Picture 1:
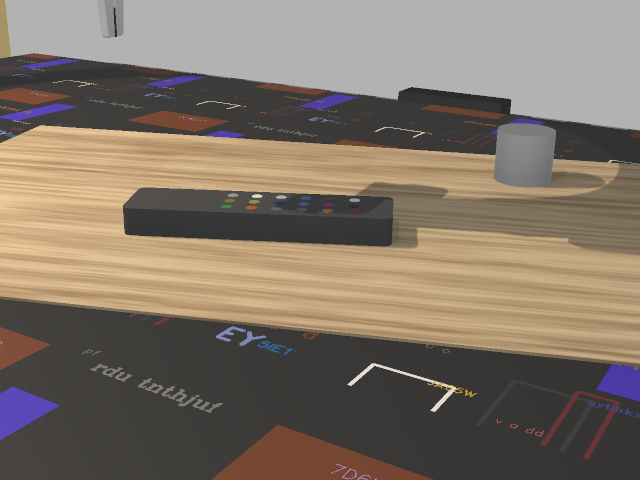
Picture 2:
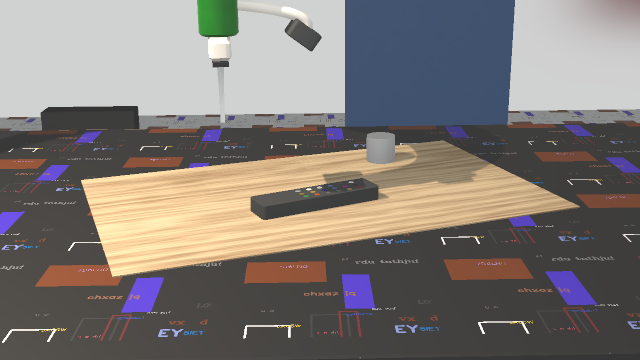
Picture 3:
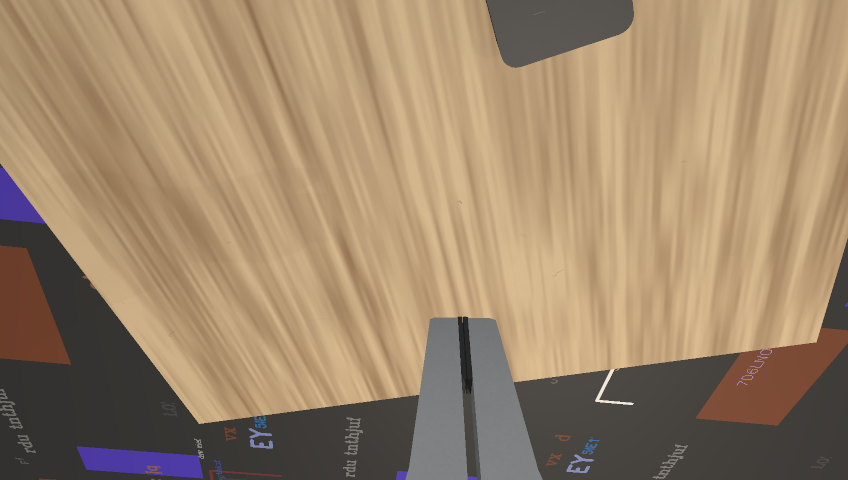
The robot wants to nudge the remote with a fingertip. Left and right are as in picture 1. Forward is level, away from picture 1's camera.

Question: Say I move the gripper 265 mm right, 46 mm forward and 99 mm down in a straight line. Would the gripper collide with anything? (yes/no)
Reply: no
